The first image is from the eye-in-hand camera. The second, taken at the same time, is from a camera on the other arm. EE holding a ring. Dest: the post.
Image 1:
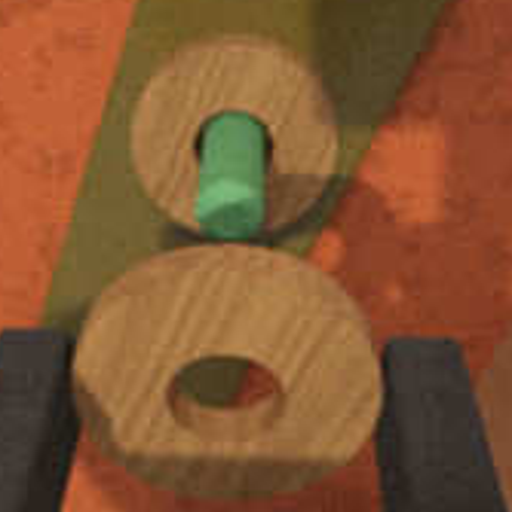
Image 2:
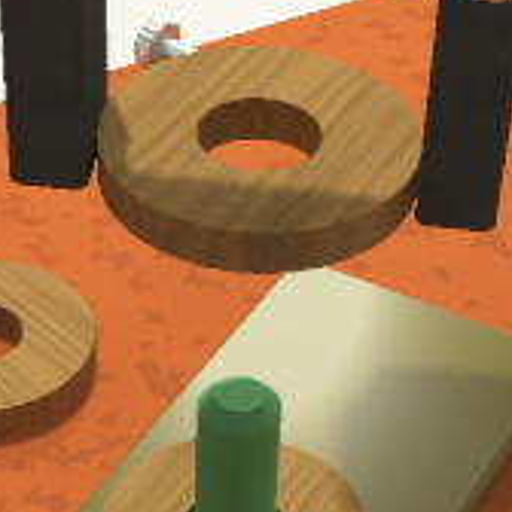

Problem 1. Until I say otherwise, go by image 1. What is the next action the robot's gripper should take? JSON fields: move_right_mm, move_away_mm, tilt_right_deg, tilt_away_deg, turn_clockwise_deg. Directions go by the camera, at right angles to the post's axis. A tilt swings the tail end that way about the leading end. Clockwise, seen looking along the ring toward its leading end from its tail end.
{"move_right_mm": -1.1, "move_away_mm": -0.7, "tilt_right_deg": 0, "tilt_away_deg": 0, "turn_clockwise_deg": 0}

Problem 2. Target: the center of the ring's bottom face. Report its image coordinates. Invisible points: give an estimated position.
(227, 368)

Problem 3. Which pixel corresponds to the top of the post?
(228, 219)

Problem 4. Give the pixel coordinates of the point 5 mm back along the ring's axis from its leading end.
(225, 397)

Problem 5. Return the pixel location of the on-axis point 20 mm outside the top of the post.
(223, 299)

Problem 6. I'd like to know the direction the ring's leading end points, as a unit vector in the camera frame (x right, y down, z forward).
[0.04, -0.65, 0.76]

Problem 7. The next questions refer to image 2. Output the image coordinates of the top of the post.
(239, 393)

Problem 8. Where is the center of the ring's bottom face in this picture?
(257, 175)

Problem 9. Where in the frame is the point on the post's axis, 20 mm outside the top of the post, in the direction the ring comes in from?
(245, 262)

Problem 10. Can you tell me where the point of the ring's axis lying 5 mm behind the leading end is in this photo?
(259, 137)

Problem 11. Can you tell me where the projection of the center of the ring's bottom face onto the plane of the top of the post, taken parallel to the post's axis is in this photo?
(247, 398)

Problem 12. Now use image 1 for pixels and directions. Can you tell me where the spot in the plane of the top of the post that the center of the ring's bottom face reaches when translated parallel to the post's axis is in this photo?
(235, 224)

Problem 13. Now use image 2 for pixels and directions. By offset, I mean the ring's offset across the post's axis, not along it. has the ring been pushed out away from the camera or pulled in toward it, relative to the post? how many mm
pulled in toward the camera, 0.9 mm
